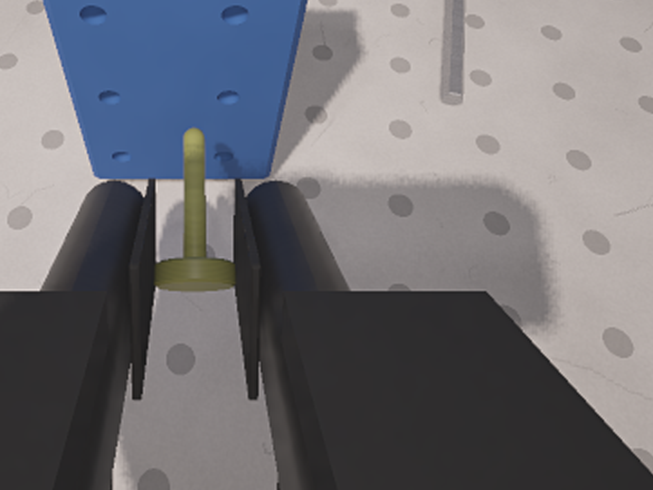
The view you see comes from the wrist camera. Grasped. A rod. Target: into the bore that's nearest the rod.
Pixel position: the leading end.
[194, 128]

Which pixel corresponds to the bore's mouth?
[228, 97]

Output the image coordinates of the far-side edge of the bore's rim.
[228, 104]

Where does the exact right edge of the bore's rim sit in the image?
[240, 97]

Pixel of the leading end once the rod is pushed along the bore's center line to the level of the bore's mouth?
[194, 95]

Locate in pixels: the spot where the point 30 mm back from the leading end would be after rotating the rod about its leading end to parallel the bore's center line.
[193, 273]

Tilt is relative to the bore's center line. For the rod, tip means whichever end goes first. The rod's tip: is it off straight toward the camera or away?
Toward, by 11°.

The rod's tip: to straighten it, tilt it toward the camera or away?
Away, by 11°.
